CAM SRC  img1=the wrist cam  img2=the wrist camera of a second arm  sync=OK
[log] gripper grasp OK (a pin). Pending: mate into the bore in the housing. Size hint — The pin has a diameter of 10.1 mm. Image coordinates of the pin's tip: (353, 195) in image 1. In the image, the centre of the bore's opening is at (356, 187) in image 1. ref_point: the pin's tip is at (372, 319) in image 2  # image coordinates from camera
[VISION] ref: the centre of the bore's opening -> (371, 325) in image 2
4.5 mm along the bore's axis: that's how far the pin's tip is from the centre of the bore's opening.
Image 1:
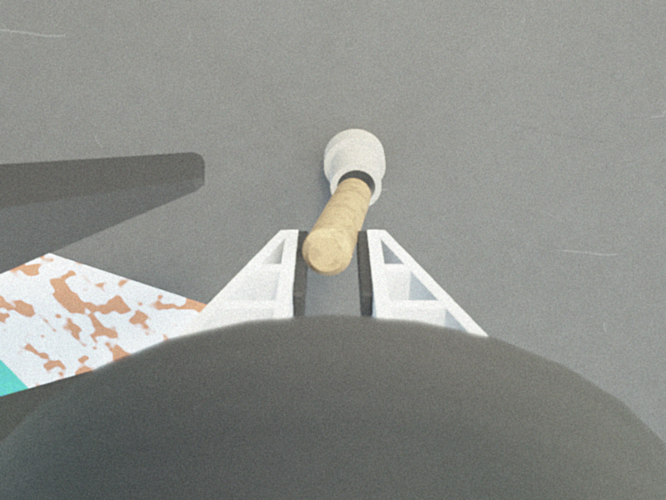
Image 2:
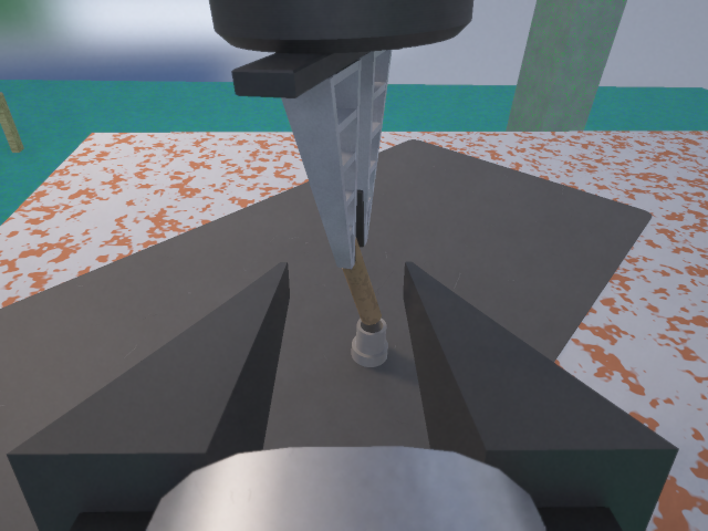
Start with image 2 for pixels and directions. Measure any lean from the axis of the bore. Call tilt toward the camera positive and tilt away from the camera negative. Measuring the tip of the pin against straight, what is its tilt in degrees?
-4°

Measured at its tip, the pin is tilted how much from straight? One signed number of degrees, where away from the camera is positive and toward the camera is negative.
+4°

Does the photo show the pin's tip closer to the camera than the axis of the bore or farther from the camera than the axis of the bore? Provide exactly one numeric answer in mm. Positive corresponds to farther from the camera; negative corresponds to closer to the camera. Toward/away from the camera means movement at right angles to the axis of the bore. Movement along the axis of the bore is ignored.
-0.9

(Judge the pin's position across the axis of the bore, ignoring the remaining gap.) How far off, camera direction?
0.9 mm too close to the camera.

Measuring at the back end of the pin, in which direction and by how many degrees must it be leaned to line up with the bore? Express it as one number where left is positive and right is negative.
-18°

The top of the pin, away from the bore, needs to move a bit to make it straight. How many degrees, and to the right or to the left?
18° to the right
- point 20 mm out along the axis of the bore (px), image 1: (358, 223)
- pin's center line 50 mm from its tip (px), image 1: (330, 245)
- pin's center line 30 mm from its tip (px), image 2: (355, 272)
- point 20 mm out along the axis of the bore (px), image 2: (374, 292)
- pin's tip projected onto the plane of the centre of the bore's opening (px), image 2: (371, 326)
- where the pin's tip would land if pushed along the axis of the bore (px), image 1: (352, 187)

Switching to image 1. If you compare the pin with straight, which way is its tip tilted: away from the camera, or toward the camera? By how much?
Away from the camera, 17 degrees
